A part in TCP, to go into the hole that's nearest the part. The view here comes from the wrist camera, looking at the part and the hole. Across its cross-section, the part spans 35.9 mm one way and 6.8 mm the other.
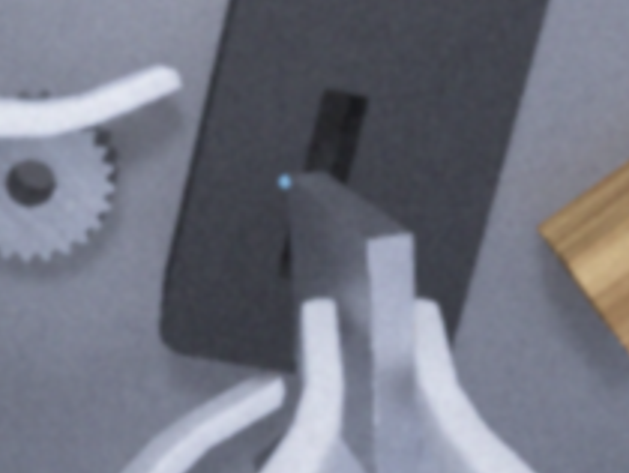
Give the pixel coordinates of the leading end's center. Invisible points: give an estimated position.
(309, 270)
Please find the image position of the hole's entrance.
(322, 188)
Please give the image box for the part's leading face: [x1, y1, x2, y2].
[287, 171, 330, 370]
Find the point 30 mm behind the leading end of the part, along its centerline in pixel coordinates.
(372, 338)
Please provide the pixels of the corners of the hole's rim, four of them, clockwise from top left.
(324, 87), (369, 97), (321, 285), (276, 277)
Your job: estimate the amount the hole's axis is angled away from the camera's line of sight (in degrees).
23 degrees
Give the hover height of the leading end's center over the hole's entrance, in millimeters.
6.6 mm
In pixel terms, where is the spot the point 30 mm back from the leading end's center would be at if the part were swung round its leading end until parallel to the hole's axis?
(334, 365)
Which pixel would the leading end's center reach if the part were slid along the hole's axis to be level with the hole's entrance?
(305, 254)
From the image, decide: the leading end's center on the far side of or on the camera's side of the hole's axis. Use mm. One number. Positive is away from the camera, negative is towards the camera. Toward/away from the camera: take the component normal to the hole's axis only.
11.6
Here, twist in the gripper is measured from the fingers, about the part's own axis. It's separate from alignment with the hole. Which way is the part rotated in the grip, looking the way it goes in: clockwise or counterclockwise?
counterclockwise
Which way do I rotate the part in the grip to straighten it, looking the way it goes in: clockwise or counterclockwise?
clockwise
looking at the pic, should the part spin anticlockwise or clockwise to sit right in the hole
clockwise
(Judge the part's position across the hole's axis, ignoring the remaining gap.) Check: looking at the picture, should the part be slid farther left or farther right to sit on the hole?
Farther right
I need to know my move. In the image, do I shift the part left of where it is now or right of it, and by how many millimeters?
Right of it, 6.8 mm
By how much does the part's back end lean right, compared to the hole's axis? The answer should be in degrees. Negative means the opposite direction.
13
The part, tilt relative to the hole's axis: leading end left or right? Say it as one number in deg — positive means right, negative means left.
-13
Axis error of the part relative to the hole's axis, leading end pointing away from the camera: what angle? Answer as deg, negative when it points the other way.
3
